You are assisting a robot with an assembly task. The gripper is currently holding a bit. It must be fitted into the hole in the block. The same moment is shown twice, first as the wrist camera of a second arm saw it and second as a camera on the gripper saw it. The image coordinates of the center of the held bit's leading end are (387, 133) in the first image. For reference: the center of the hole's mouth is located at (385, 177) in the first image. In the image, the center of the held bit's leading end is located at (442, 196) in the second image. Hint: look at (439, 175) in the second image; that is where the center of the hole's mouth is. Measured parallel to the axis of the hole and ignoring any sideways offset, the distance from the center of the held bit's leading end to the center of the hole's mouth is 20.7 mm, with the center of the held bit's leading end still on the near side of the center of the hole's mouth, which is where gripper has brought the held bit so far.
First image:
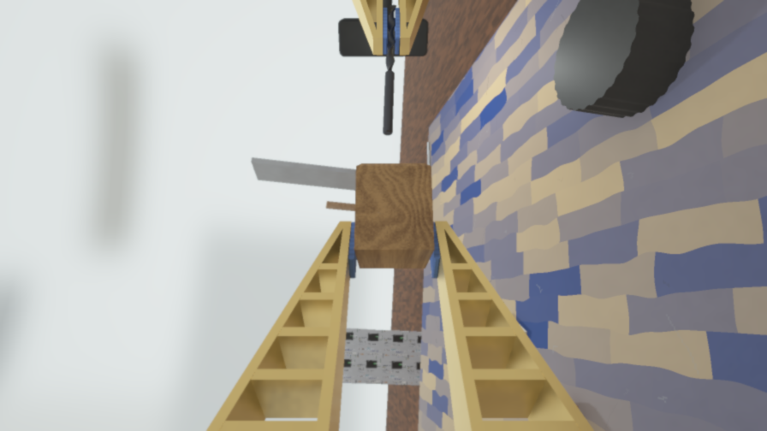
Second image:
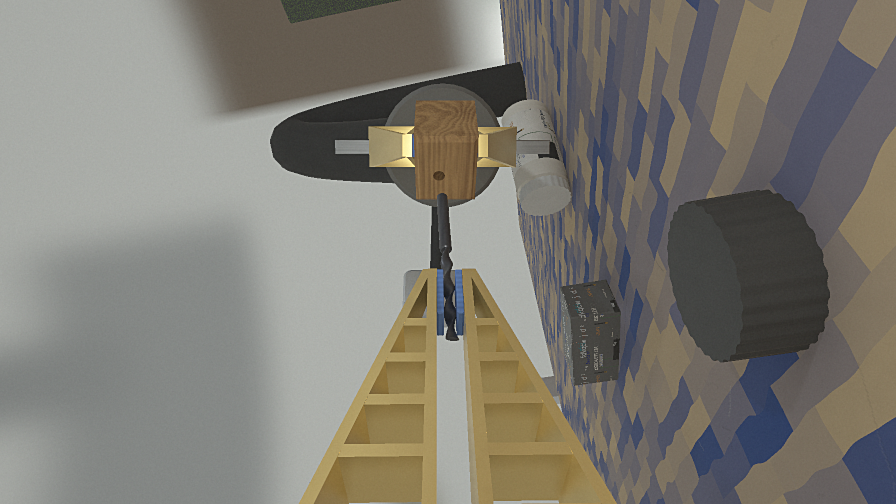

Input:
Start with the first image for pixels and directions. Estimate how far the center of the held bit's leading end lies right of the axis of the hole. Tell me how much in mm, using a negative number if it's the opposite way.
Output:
1.0

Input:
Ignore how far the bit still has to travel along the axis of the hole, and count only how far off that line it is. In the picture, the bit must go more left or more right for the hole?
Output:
More left

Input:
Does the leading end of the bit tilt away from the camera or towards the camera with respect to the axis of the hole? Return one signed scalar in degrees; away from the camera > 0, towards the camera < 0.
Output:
0

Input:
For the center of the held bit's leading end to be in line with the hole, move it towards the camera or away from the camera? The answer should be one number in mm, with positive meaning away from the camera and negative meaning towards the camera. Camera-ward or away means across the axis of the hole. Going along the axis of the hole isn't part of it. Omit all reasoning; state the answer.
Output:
-5.7

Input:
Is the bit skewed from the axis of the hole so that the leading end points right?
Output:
no

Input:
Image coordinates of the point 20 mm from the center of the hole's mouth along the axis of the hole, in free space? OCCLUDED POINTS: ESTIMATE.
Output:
(384, 127)

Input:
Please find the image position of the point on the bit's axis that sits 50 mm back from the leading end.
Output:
(391, 29)

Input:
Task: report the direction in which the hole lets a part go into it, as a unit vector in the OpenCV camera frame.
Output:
[0.00, 0.95, -0.31]

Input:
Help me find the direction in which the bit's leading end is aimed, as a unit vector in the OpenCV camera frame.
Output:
[-0.04, 0.95, -0.32]

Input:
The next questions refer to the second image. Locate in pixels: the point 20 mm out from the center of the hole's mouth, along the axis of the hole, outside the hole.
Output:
(439, 207)

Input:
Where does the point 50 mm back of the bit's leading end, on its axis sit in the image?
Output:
(449, 303)

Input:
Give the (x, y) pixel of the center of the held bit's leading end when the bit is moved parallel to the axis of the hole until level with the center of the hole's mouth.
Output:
(441, 163)

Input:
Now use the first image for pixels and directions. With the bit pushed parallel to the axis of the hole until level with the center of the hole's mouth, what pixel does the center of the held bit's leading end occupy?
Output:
(387, 183)
